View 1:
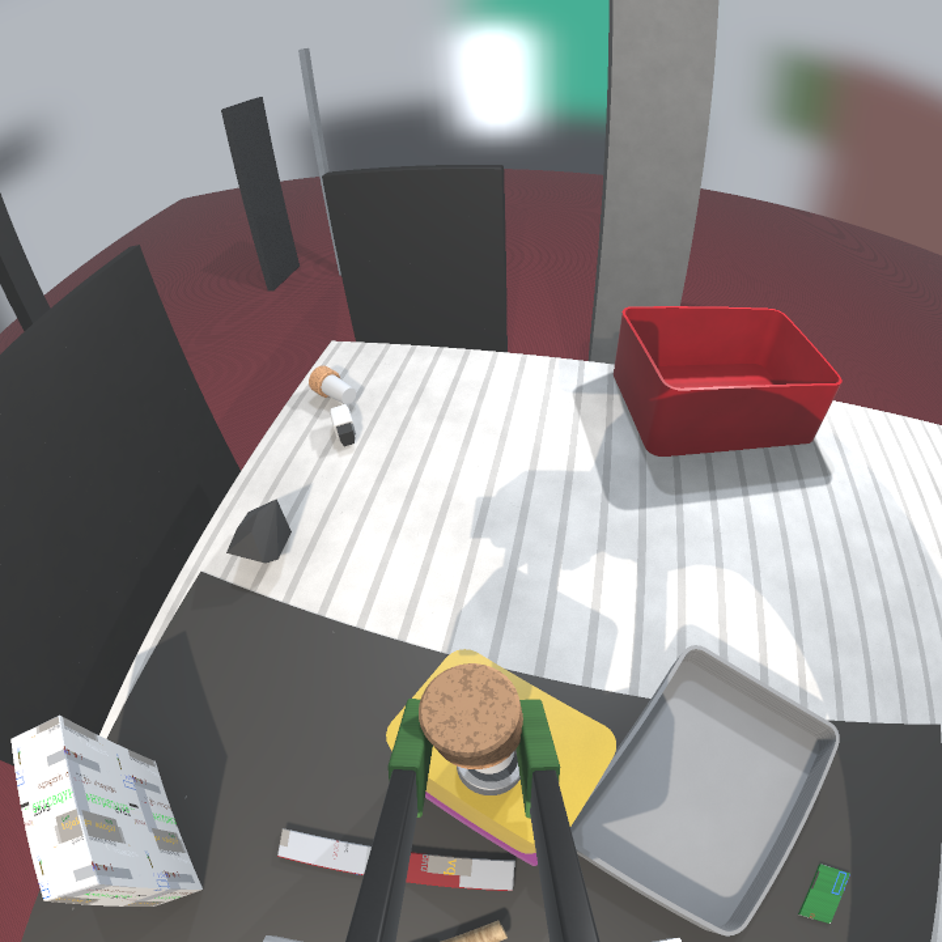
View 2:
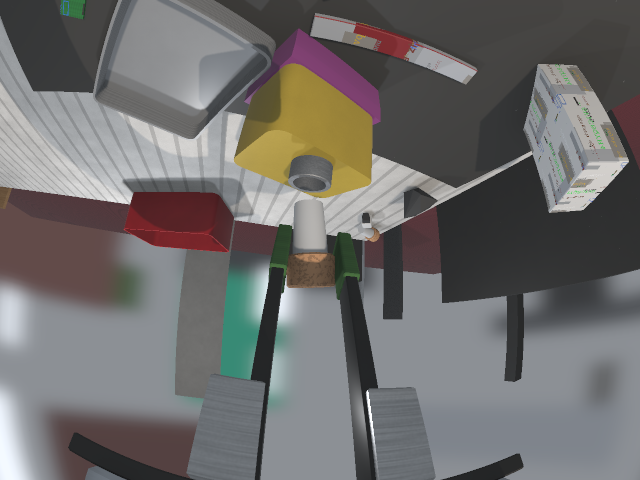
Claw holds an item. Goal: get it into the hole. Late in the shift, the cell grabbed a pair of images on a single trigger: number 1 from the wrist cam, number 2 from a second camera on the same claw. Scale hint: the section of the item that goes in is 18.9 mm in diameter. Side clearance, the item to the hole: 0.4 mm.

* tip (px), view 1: [489, 751]
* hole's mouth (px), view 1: [491, 756]
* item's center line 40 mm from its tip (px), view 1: [471, 715]
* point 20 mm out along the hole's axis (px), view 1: [493, 741]
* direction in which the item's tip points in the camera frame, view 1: [0.15, 0.71, 0.69]
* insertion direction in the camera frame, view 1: [0.00, 0.72, 0.69]
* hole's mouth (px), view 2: [309, 184]
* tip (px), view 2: [308, 204]
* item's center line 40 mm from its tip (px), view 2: [310, 274]
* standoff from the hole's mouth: 0.0130 m
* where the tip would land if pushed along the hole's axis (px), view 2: [311, 183]
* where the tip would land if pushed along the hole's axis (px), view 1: [488, 760]
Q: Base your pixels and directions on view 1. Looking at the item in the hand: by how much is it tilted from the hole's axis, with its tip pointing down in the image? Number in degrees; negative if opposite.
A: 0
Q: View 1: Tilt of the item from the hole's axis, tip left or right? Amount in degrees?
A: right, 8°
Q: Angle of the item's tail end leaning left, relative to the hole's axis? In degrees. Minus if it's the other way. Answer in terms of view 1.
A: 8
